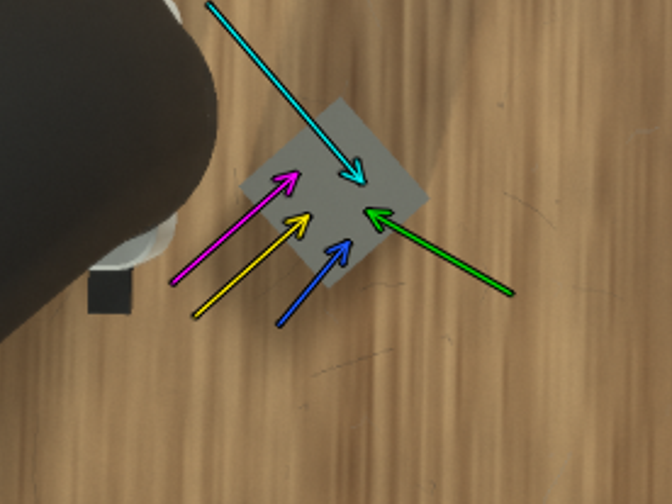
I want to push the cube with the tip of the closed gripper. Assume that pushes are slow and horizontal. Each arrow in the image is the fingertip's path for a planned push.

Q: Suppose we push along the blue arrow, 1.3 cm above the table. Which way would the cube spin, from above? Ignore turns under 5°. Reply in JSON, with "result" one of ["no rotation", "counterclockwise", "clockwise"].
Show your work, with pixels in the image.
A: The push goes from [279, 324] to [347, 242].
In the image, it goes mostly up.
The center of mass is at [334, 192].
The push's line passes right of the center of mass.
Pushing up, right of the center of mass, turns it counterclockwise.
Answer: {"result": "counterclockwise"}
